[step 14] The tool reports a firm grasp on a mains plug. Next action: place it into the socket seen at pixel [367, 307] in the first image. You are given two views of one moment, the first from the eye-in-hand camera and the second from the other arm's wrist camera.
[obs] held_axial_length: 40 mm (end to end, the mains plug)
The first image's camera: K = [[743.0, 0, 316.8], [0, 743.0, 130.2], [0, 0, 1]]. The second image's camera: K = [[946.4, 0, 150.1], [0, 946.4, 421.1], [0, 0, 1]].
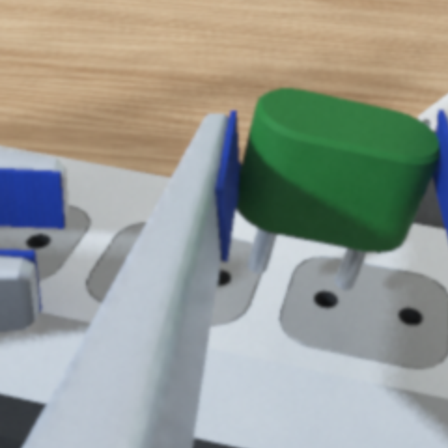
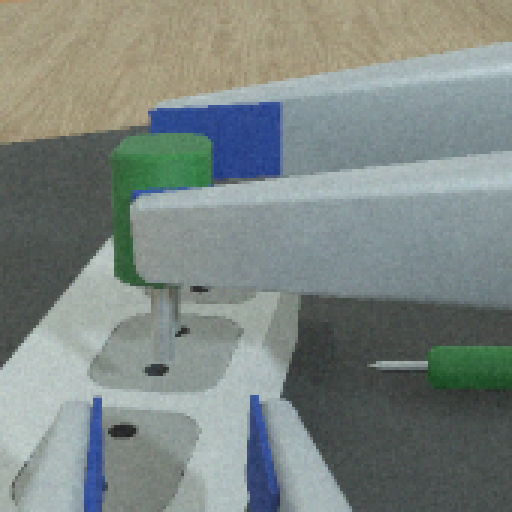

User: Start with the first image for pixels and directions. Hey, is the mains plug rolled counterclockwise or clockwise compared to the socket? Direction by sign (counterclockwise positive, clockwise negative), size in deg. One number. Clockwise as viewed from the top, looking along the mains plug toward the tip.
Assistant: 11
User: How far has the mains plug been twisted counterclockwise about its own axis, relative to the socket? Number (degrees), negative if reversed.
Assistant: 11
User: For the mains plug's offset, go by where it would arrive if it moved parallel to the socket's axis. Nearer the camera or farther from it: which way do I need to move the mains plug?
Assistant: Farther from it.
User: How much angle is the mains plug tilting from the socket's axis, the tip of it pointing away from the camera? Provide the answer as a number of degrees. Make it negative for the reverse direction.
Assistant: 0
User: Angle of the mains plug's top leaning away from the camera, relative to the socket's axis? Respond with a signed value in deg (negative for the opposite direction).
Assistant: 0
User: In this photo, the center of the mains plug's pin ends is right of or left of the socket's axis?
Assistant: Left
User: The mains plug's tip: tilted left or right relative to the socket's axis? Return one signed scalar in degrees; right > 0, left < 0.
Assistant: -9
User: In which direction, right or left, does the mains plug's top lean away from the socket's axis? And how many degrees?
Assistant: Right, 9°
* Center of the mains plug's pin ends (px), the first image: [300, 276]
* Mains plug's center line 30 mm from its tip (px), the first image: [337, 163]
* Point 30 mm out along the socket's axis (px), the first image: [387, 198]
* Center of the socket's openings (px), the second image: [167, 350]
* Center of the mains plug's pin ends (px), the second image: [166, 345]
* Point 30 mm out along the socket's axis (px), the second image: [159, 220]
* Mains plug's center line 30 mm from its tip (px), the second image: [164, 195]
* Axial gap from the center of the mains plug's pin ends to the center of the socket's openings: 9.1 mm
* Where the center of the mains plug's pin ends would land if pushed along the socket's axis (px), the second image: [168, 384]
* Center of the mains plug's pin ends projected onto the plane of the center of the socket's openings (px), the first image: [297, 307]
